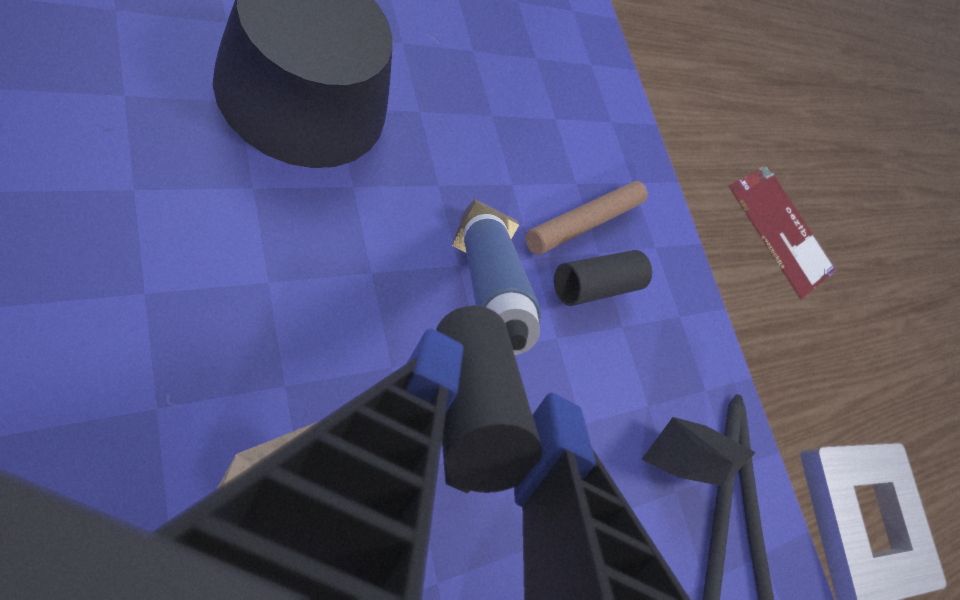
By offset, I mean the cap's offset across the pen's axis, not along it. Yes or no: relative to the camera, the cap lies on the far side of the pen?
No

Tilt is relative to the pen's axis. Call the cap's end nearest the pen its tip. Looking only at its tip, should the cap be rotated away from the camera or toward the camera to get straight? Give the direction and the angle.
Away from the camera, 8°

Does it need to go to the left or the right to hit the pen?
right

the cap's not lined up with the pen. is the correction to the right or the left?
to the right
